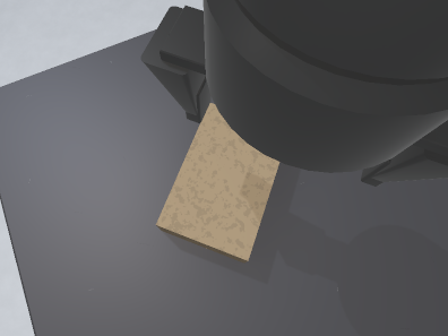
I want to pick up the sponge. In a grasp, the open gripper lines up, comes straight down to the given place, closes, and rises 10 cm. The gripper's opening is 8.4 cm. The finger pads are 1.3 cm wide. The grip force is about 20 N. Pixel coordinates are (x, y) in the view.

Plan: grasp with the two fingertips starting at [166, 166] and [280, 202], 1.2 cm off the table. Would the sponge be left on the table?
No.
